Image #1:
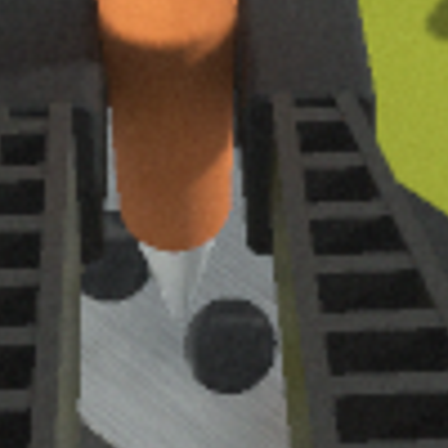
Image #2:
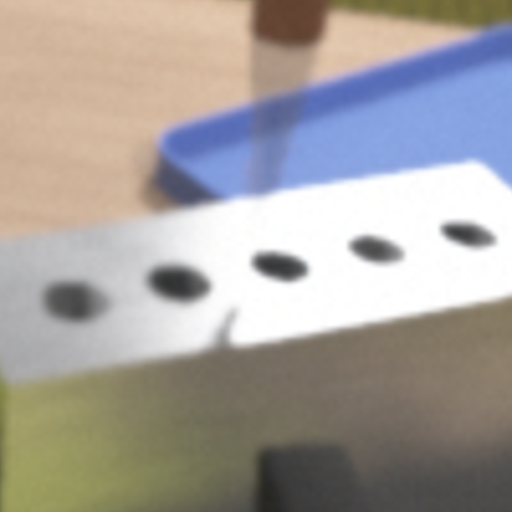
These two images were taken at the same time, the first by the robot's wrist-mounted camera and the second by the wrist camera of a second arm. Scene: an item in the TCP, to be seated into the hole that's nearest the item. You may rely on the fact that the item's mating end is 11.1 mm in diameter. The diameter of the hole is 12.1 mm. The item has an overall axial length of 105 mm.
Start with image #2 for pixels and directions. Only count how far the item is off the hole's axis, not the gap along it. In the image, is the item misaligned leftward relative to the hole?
Yes

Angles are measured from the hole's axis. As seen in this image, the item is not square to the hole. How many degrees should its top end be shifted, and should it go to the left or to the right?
1.6 degrees, to the right

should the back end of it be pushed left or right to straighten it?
right

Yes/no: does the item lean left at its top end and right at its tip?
yes

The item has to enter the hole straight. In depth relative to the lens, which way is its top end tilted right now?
Away from the lens

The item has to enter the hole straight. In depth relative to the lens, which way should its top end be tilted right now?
Toward the lens

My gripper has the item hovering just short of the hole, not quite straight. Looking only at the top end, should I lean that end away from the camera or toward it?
Toward the camera.

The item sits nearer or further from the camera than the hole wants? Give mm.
Nearer, 4.2 mm.

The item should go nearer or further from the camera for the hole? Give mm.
Further, 4.2 mm.

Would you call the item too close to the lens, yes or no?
Yes
